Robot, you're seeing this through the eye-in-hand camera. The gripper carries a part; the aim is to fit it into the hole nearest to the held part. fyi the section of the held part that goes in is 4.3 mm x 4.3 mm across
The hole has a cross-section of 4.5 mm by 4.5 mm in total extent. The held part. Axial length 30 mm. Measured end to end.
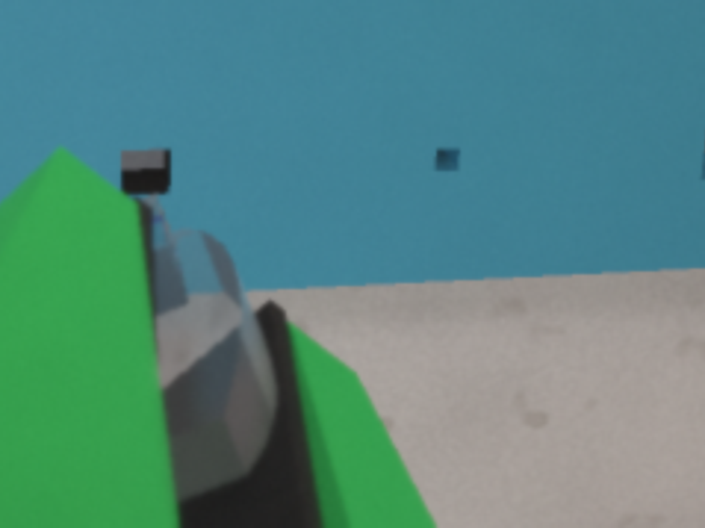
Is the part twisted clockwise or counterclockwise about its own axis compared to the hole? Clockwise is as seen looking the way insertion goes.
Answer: Counterclockwise
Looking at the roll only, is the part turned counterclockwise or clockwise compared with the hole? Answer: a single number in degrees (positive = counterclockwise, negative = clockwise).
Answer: 20
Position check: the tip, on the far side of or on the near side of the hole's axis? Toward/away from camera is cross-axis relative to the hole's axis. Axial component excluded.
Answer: Near side
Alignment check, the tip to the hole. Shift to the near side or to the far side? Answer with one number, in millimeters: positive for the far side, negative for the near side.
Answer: 5.6
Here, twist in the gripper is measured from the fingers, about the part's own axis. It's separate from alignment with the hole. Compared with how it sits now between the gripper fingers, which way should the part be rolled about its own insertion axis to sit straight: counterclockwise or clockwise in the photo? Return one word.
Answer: counterclockwise
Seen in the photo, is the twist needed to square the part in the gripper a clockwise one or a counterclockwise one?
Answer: It's a counterclockwise twist.
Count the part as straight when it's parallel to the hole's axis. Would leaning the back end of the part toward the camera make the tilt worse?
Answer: Yes
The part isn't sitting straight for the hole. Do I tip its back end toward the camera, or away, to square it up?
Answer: Away
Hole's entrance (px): (146, 172)
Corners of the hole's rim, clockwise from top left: (121, 150), (170, 148), (170, 193), (121, 195)
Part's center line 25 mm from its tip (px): (165, 415)
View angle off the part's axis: 23°
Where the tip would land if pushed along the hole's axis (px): (120, 120)
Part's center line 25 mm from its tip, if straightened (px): (187, 483)
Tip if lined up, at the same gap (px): (170, 288)
